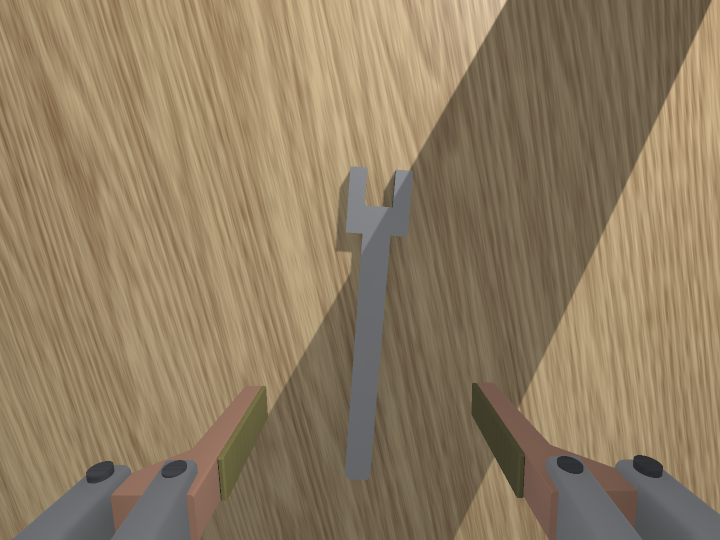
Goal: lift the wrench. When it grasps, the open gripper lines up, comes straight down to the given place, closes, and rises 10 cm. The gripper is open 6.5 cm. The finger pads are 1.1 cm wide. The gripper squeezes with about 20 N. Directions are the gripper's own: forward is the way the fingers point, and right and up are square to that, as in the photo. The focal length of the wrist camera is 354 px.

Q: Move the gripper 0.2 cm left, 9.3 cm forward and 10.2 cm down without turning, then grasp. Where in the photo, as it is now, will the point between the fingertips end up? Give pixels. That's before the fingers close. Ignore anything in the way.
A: (366, 478)

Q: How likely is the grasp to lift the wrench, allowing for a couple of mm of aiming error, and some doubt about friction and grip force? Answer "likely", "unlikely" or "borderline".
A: borderline
